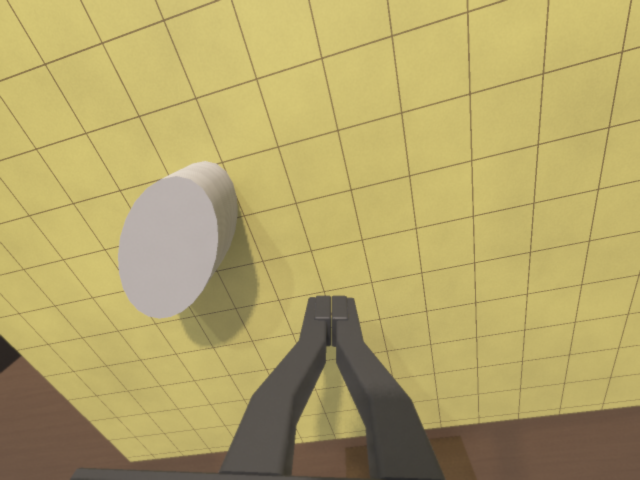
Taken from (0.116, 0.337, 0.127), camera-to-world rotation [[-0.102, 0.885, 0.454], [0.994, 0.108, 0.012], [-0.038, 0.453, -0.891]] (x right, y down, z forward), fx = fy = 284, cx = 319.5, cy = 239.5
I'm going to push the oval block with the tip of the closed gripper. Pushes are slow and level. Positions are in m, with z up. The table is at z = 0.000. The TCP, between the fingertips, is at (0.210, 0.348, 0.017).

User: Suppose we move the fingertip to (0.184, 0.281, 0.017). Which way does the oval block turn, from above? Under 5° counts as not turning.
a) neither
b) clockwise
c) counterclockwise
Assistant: a
